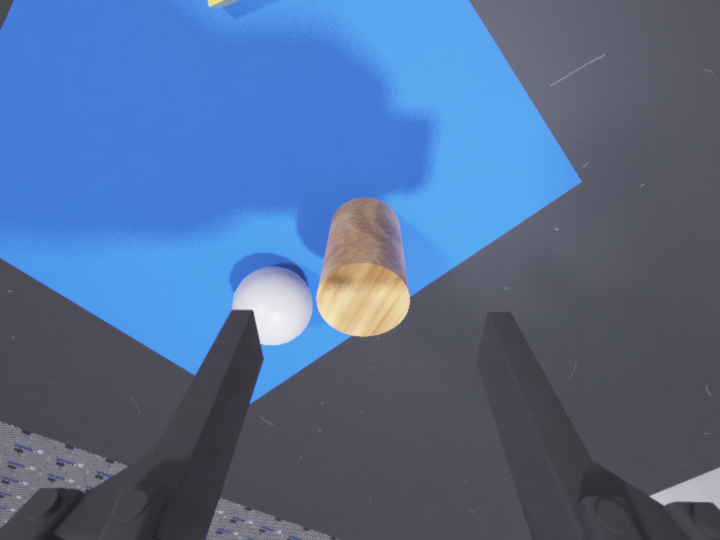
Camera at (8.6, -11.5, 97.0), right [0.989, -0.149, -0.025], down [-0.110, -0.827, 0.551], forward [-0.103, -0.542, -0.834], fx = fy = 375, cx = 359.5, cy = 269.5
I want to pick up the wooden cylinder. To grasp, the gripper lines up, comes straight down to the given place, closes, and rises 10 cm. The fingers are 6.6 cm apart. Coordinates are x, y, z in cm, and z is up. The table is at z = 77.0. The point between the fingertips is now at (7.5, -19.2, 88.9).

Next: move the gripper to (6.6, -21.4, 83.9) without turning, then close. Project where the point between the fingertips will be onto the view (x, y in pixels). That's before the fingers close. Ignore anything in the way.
(356, 297)

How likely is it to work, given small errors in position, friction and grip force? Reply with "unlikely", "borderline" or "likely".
borderline
